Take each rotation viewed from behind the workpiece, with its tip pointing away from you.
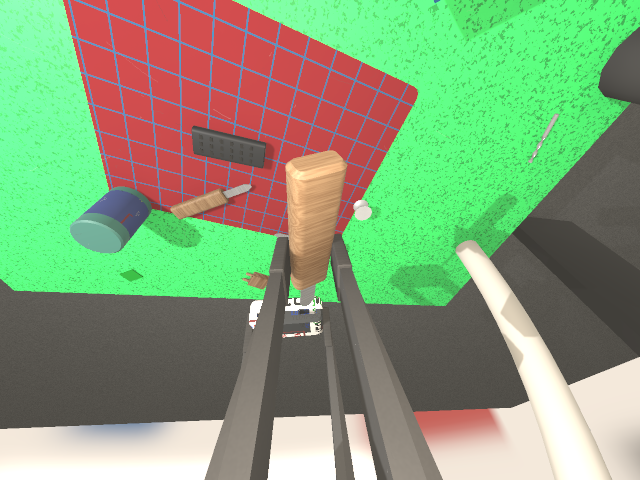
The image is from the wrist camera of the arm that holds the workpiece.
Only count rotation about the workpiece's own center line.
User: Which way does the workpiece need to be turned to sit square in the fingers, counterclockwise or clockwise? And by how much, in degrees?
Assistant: 24 degrees clockwise
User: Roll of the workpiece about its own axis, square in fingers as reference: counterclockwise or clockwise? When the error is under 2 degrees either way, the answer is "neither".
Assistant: Counterclockwise
